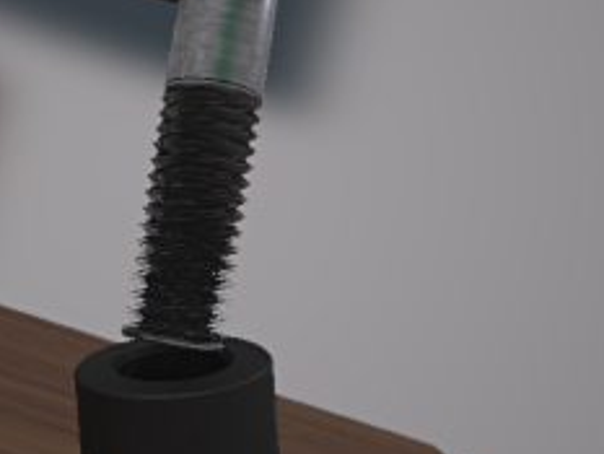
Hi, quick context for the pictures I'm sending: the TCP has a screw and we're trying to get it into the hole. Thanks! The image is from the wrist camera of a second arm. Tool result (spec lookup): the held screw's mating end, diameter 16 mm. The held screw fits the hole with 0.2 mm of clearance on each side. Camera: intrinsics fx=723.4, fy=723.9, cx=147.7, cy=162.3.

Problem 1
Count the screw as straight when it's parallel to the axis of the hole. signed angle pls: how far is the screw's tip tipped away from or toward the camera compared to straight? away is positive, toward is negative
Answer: -12.9°
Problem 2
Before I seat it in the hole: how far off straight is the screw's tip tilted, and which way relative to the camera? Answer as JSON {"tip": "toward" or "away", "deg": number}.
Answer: {"tip": "toward", "deg": 12.9}
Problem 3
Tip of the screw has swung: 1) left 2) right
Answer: 1
